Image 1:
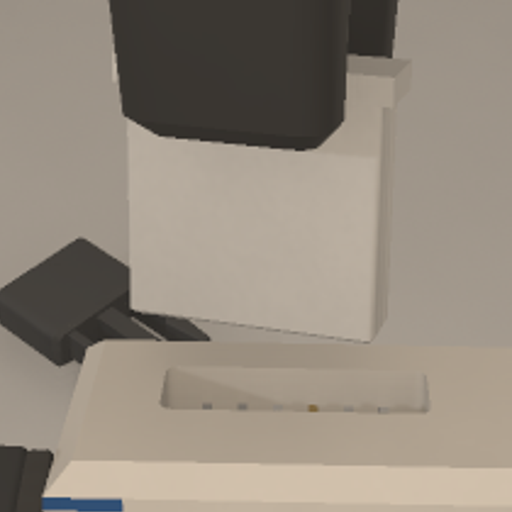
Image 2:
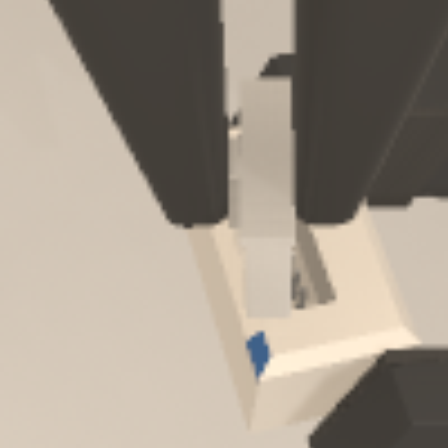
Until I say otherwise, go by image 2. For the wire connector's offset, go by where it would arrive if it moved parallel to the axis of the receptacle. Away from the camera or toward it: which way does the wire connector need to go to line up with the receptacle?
away

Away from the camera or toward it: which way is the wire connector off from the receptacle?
toward

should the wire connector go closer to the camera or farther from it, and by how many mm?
farther from the camera, 4 mm

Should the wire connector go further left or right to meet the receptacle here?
right

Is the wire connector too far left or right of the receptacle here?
left

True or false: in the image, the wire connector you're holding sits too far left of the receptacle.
True

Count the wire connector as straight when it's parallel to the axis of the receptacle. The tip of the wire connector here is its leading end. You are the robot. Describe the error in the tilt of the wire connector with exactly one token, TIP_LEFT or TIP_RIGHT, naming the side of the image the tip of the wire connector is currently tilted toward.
TIP_RIGHT

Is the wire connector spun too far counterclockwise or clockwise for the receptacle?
Clockwise

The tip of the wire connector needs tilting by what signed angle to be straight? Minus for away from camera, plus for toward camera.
+2°
